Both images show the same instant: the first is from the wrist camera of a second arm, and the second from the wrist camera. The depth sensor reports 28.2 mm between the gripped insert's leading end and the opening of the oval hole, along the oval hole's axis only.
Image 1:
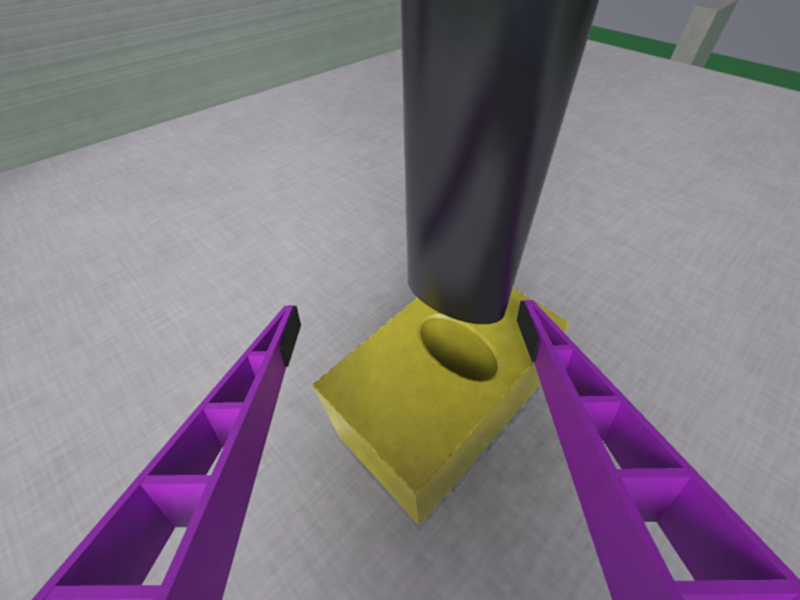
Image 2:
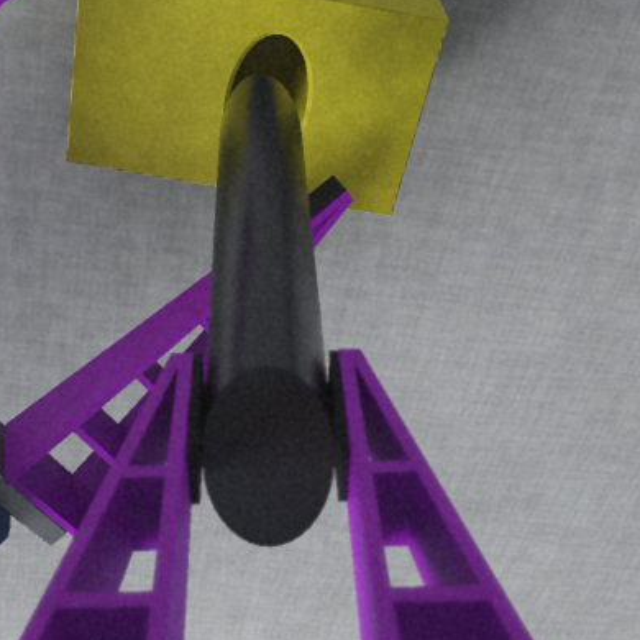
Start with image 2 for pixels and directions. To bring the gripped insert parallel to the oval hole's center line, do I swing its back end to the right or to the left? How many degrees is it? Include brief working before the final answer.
Tip at (260, 148)
50 mm back along its center line: (264, 286)
If it were straight, that would be at (256, 281)
The difference has a component of 7.6 px to the right
At about 6.4 px/mm, that's 7.6 / 6.4 = 1.2 mm
Its back end leans asin(1.2 / 50) = 1° that way, so its tip points to the left
Answer: left, 1°
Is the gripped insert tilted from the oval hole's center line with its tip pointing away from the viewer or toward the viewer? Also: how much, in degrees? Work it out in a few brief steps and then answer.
If it were straight, the gripped insert would be seen about 24° from end-on
It's seen about 25° from end-on
Its back end leans 25 - 24 = 1° away from the viewer, so its tip points toward the viewer
Answer: toward, 1°
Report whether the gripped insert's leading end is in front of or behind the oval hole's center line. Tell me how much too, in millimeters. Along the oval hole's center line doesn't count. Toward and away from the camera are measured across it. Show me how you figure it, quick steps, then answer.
Image 2: tip at (260, 148), oval hole at (267, 105)
Image 1: tip at (454, 293), oval hole at (457, 346)
Let g be the gap along the axis, d the offset away from image 2's camera, and s the offset to the right in image 2
s ≈ -1.1 mm
In image 2 it looks 8.4 mm out along the axis: 0.37 g + 0.93 d + 0.01 s = 8.4
In image 1 it looks 14.7 mm out along the axis: 0.52 g - 0.37 d + 0.77 s = 14.7
Solving: g = 28.3 mm, d = -2.2 mm
Answer: in front, 2.2 mm
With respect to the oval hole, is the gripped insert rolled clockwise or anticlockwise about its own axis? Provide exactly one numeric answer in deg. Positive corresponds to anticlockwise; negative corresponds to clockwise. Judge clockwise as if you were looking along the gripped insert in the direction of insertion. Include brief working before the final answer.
Across its tip, its midline runs from (219, 149) to (302, 147)
Matched to the oval hole, that would run from (220, 142) to (301, 155)
So it's rolled about 12° anticlockwise
Answer: 12
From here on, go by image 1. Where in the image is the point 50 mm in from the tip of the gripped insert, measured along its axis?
(475, 124)
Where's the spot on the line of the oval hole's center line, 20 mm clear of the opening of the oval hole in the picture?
(461, 311)
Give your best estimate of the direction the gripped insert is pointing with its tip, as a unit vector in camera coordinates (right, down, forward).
[0.03, 0.62, 0.78]
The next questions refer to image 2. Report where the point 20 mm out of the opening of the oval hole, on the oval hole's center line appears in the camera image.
(266, 141)
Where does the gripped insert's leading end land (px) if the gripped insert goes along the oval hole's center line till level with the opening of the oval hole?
(262, 95)
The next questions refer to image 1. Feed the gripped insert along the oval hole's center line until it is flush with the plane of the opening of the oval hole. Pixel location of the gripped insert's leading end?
(450, 345)
